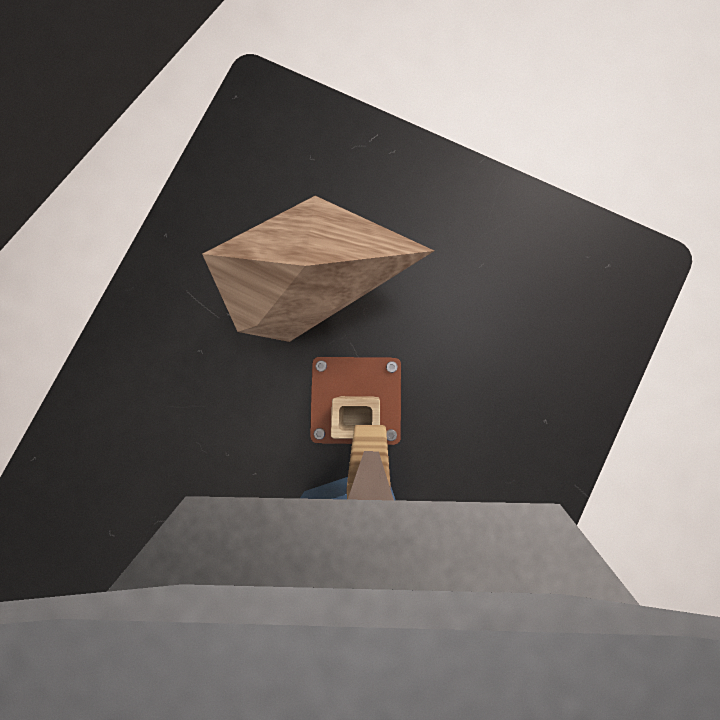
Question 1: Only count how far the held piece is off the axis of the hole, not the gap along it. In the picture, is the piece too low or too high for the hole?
It's too low in the picture.

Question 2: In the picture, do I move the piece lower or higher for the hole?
Move it higher in the picture.

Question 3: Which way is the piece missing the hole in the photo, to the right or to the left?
It's missing it to the right.

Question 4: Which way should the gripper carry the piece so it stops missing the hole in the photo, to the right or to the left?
It should carry it to the left.

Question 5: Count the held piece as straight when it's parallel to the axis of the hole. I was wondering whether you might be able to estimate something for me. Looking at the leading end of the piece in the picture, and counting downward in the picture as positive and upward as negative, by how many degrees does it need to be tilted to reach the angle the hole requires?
+21°

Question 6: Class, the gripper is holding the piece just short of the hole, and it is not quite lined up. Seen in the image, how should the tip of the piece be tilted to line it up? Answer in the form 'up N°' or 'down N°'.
down 21°
